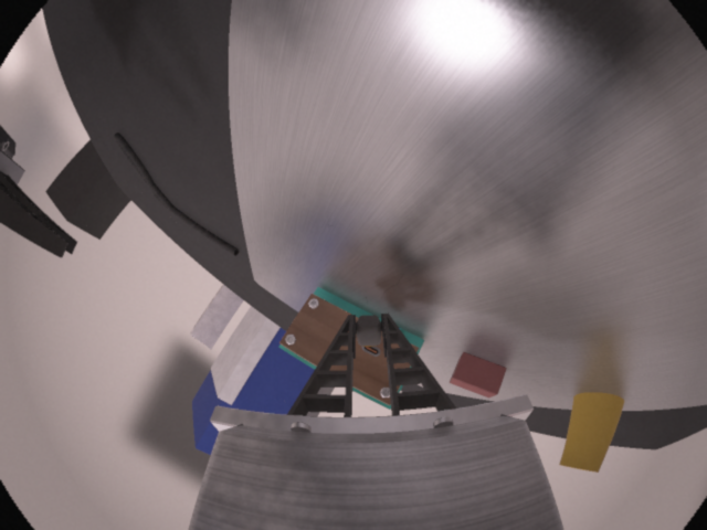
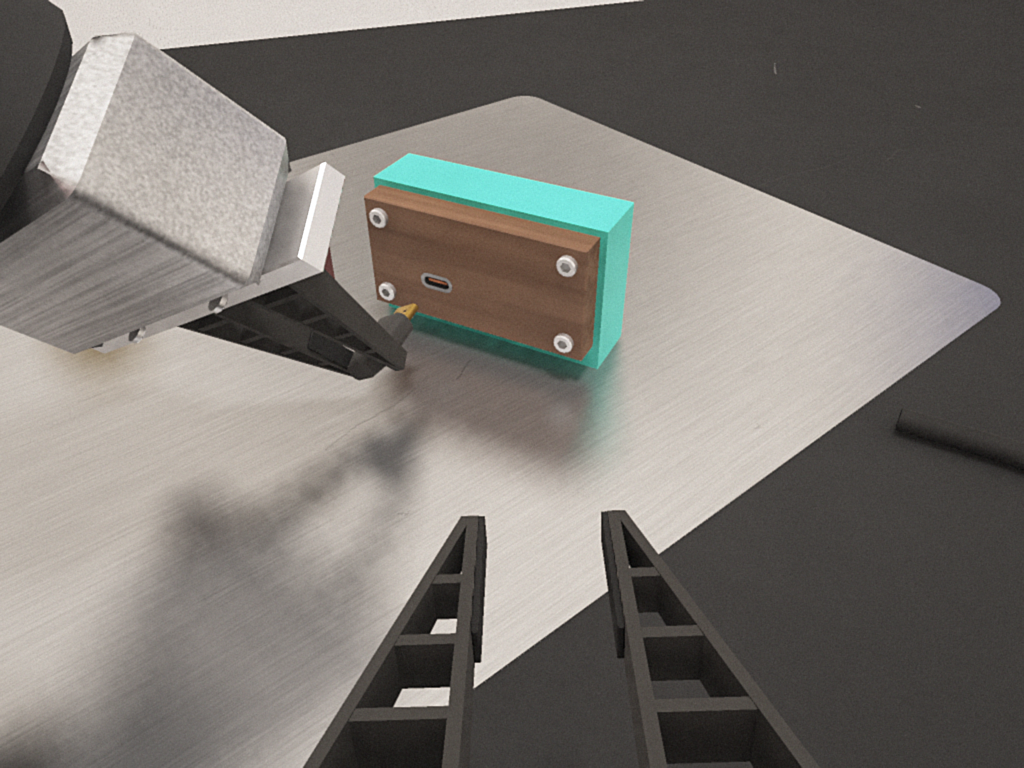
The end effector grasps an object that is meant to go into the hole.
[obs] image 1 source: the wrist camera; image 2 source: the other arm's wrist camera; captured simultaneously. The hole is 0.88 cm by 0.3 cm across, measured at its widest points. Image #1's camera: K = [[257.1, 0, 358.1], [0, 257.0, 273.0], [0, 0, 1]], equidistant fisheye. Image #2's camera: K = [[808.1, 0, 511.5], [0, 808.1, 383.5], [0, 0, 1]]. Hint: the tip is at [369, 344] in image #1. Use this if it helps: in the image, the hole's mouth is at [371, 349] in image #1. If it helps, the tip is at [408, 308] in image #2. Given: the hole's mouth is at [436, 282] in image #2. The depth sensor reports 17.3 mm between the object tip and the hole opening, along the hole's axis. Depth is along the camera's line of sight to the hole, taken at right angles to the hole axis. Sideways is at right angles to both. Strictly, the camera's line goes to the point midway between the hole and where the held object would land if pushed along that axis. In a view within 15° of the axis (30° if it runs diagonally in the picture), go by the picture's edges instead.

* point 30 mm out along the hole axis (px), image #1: [372, 337]
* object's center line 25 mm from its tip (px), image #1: [368, 323]
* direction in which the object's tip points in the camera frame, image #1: [0.05, 0.58, 0.81]
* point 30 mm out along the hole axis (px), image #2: [380, 333]
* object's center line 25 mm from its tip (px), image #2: [366, 364]
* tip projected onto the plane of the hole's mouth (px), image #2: [438, 280]
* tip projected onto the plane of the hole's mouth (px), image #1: [368, 350]
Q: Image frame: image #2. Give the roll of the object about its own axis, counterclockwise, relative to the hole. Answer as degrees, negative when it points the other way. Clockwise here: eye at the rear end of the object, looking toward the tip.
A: 30
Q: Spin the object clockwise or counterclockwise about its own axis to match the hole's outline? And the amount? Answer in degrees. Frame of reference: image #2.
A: clockwise, 30°
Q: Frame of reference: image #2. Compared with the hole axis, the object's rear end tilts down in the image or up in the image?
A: down
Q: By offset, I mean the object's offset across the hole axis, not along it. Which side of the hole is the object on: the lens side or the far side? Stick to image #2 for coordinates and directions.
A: the lens side
